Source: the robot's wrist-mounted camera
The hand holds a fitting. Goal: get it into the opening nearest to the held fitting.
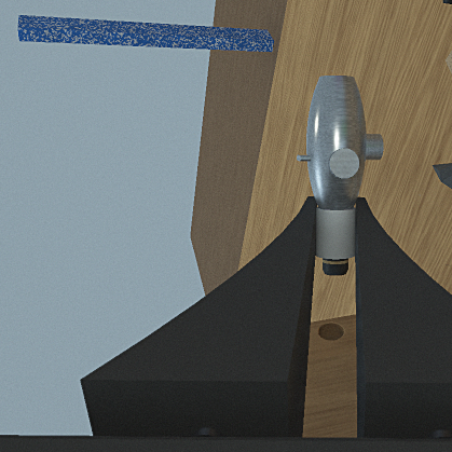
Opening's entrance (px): (331, 331)
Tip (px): (335, 273)
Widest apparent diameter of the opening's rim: 25 px
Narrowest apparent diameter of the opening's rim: 17 px
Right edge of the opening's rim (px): (344, 331)
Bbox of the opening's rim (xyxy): [318, 322, 343, 339]
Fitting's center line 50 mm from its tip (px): (336, 104)
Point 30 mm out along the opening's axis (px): (331, 251)
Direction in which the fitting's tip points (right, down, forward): [-0.01, 1.00, 0.04]
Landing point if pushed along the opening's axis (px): (334, 339)
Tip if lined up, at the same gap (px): (331, 265)
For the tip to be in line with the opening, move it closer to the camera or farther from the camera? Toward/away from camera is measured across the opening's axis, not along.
Farther
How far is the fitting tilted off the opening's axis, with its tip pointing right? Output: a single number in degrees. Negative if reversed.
0
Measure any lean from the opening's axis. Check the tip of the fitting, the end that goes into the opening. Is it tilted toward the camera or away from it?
Toward the camera
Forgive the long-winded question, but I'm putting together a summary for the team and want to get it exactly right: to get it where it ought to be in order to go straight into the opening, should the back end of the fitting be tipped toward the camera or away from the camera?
Toward
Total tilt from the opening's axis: 22°
